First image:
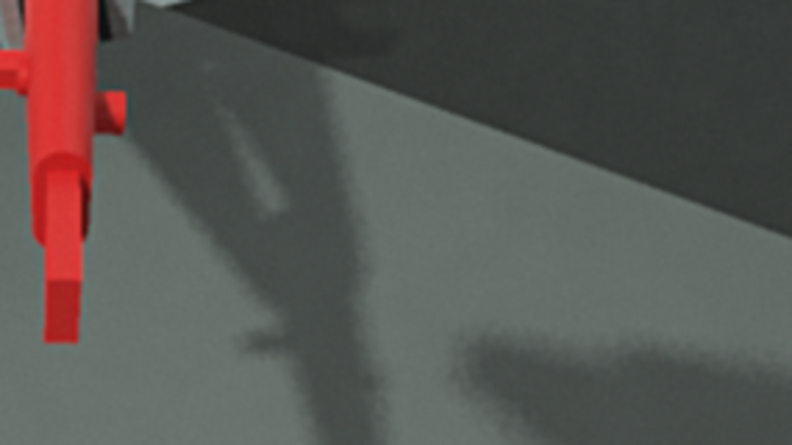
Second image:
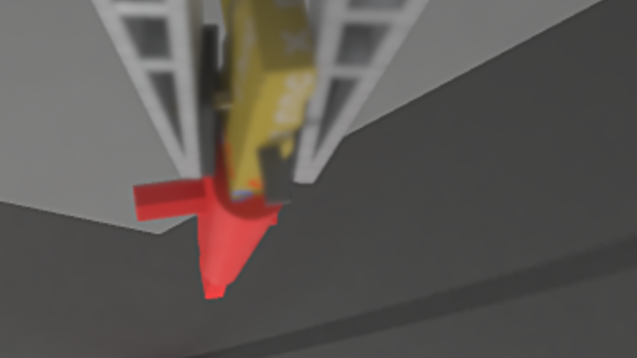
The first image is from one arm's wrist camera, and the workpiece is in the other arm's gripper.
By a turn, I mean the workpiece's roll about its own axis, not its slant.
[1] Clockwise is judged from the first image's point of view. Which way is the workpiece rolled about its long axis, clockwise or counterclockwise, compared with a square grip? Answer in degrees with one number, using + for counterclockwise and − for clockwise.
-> -13
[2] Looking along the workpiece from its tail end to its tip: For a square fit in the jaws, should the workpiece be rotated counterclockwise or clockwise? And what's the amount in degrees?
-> clockwise, 13°
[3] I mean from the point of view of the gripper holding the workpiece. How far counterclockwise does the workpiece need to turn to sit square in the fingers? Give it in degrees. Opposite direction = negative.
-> -13
